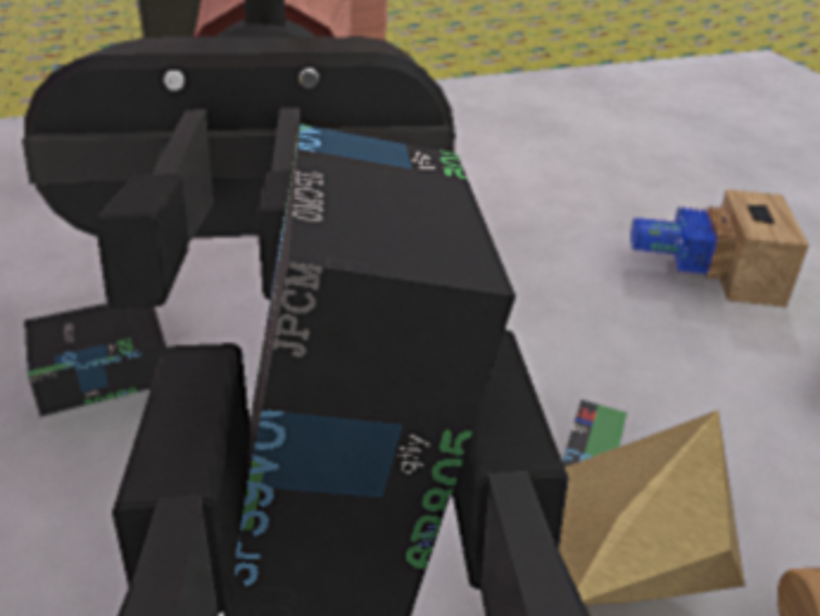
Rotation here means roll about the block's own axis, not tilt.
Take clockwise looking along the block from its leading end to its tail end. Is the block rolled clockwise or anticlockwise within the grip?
Anticlockwise
